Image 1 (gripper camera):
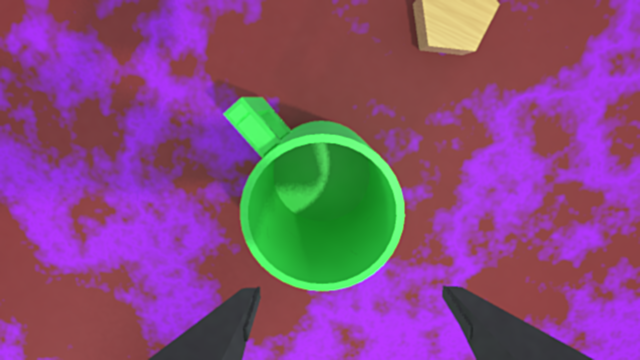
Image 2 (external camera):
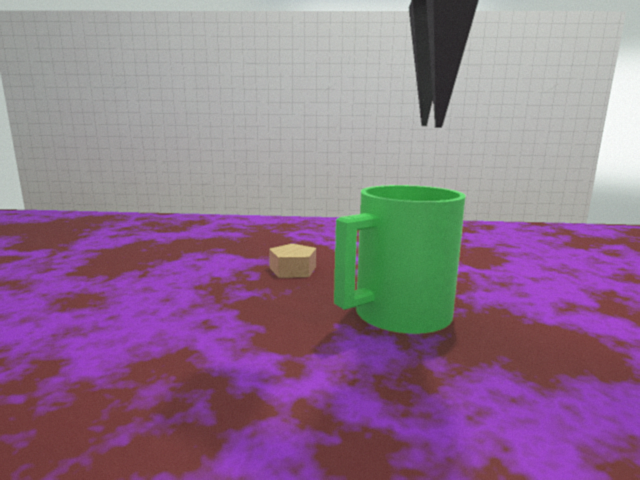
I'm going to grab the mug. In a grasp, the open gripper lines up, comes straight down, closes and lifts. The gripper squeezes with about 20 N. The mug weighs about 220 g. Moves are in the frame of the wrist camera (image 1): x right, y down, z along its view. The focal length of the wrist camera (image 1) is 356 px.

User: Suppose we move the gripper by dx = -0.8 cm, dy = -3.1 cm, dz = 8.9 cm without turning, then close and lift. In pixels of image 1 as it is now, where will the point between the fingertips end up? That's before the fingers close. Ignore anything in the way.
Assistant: [324, 192]

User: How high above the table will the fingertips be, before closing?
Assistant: 5.0 cm

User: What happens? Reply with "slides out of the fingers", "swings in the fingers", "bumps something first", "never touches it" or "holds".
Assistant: bumps something first
